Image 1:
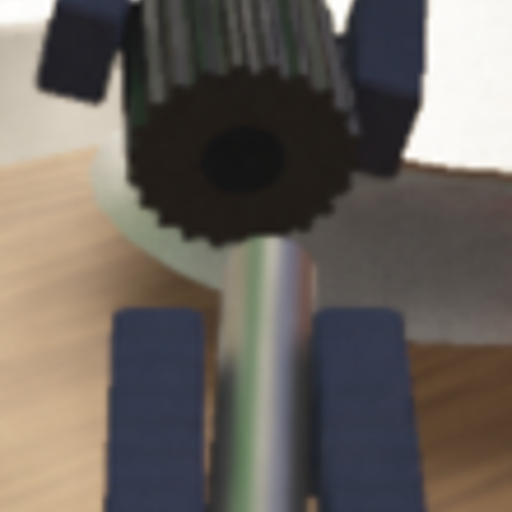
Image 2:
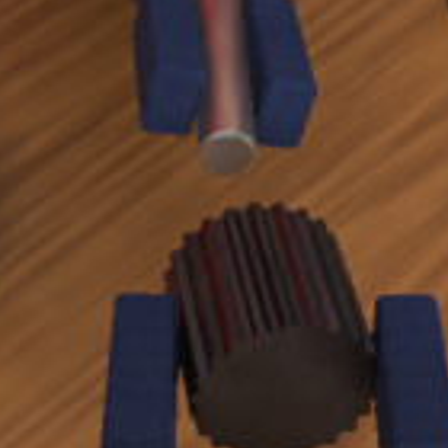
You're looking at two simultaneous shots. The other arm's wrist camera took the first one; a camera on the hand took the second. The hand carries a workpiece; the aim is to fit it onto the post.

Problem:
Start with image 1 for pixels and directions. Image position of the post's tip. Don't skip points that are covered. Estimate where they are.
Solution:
(270,269)
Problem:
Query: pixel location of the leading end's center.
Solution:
(243,160)
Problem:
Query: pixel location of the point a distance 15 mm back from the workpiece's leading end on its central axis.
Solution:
(229,53)
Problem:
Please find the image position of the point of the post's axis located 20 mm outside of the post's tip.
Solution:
(277,113)
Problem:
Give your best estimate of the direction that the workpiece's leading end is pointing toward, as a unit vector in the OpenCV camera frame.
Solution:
[0.06, 0.68, -0.73]
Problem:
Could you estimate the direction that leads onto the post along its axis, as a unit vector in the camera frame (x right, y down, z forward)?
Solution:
[-0.06, 0.65, -0.75]
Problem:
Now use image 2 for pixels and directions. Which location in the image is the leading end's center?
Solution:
(253,272)
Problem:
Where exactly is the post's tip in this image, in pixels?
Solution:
(227,156)
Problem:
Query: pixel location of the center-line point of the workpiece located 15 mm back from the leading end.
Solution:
(280,373)
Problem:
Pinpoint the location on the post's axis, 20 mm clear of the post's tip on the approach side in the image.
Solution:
(236,275)
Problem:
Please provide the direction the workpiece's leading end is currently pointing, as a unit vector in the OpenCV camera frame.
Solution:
[-0.17, -0.69, 0.71]
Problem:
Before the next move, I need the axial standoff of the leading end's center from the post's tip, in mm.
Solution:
16.5 mm
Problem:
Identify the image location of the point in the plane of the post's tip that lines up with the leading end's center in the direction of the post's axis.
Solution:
(245,175)
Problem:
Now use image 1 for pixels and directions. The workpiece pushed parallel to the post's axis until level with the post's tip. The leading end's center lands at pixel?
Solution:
(234,291)
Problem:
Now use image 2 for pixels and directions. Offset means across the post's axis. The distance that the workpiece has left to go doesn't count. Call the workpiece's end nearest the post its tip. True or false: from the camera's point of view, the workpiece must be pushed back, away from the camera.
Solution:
False
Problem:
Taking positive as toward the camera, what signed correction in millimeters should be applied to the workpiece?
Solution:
+2.9 mm
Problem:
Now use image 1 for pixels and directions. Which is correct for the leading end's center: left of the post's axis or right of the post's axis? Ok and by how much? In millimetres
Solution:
left, 2.5 mm
